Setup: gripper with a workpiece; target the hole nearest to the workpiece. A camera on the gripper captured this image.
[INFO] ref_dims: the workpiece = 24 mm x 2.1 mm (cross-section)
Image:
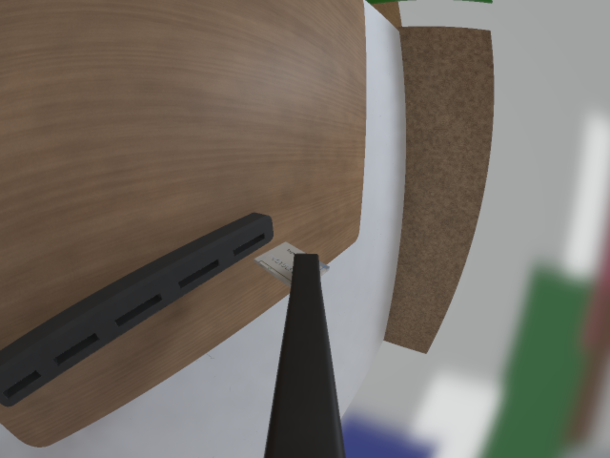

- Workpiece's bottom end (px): [270, 251]
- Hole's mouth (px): [250, 244]
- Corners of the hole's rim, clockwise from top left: [233, 250], [264, 233], [264, 238], [234, 256]
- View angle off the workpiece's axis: 54°
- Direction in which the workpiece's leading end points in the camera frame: [-0.76, -0.39, 0.52]
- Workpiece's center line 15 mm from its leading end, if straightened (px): [292, 258]
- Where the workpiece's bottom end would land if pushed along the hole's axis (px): [250, 244]

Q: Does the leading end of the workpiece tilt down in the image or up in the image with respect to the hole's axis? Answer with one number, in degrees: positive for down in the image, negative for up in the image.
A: -12

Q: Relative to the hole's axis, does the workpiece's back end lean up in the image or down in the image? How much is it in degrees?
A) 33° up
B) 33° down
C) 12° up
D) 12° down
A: D

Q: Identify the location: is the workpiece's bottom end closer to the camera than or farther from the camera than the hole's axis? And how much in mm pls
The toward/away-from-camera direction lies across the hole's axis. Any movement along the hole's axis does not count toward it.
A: Closer, 0.1 mm

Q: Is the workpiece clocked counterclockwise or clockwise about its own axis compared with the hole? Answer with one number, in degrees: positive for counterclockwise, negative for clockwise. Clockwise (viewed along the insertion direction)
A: 1

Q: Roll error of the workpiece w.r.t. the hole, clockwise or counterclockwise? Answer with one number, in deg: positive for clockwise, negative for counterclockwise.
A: -1

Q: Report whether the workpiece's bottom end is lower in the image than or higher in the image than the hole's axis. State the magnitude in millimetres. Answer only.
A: Higher, 0.1 mm
